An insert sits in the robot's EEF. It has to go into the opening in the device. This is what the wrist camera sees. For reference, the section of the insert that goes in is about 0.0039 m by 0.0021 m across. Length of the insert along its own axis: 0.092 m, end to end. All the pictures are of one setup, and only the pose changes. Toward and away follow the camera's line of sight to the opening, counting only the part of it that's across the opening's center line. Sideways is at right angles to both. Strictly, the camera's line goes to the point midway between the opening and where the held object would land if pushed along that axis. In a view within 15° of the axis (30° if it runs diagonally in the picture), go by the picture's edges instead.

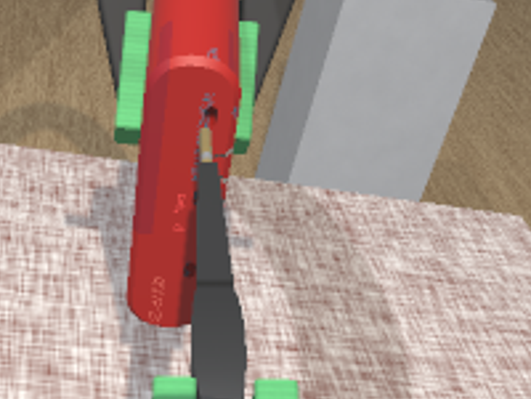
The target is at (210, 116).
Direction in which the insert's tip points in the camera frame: [0.02, -0.68, 0.73]

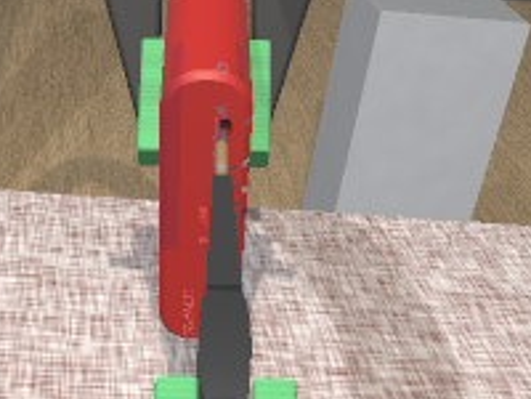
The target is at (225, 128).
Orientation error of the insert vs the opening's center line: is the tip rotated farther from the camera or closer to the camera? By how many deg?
0°
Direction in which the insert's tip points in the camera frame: [0.06, -0.65, 0.76]

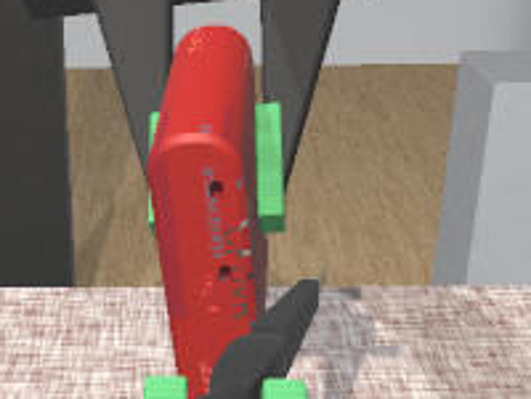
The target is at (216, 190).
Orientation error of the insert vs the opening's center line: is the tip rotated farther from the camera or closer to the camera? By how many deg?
Farther, 17°
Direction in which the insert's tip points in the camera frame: [0.35, -0.30, 0.89]

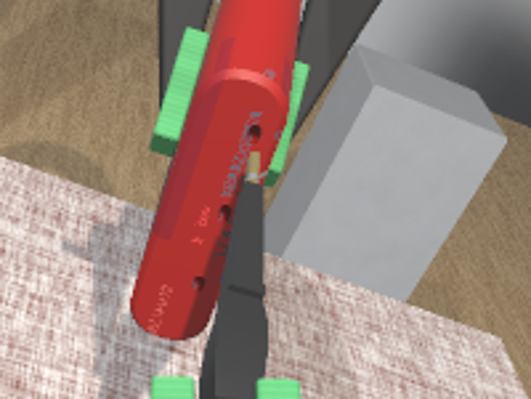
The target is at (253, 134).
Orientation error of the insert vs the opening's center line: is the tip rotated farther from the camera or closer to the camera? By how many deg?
0°
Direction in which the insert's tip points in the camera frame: [0.14, -0.62, 0.77]

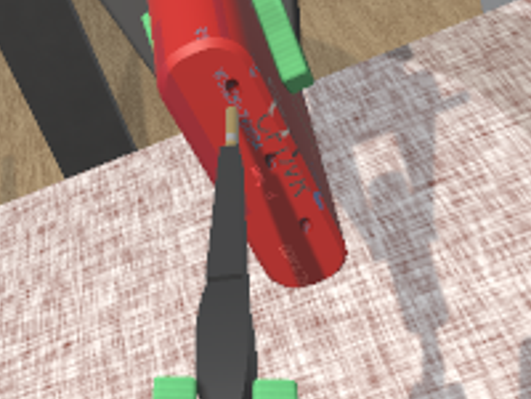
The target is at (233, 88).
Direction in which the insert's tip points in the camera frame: [0.08, -0.73, 0.68]

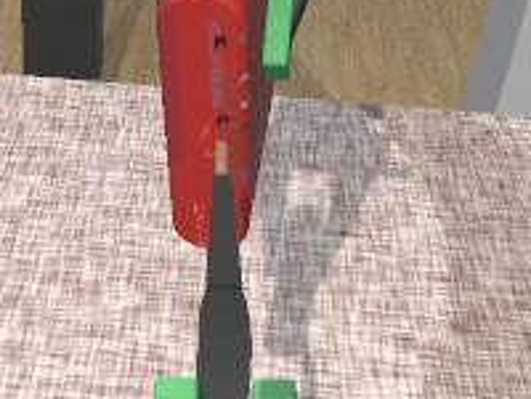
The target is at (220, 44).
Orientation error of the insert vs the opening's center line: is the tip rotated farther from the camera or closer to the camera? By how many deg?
Farther, 8°
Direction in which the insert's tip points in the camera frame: [0.06, -0.65, 0.76]

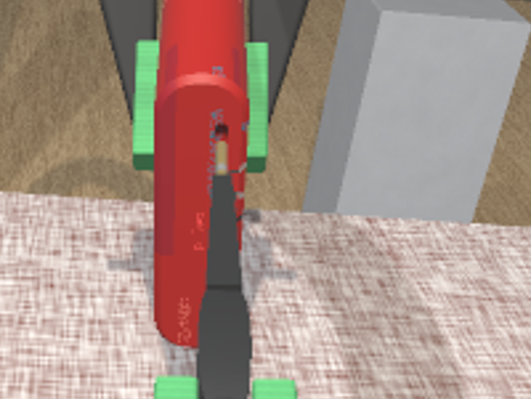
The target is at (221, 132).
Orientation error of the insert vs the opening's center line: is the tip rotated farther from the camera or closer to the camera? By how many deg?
0°
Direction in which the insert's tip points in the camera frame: [0.06, -0.65, 0.76]

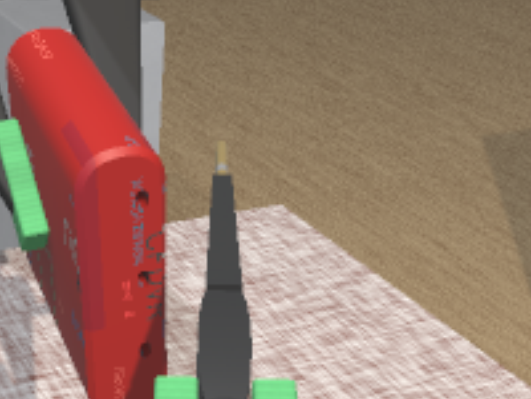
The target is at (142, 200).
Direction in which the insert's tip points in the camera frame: [0.06, -0.65, 0.76]
